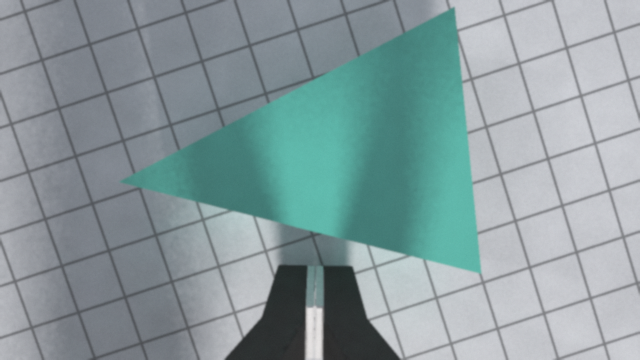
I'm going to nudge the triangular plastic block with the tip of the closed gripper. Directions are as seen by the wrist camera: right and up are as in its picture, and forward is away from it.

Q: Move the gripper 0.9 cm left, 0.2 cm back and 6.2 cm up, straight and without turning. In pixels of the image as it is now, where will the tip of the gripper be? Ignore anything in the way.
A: (286, 93)

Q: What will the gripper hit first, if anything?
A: The triangular plastic block
